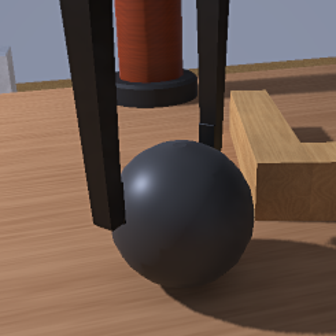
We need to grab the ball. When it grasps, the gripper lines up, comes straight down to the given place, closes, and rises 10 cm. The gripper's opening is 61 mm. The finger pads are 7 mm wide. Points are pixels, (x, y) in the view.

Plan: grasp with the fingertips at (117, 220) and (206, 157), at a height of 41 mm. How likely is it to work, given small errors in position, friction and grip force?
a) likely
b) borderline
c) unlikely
b
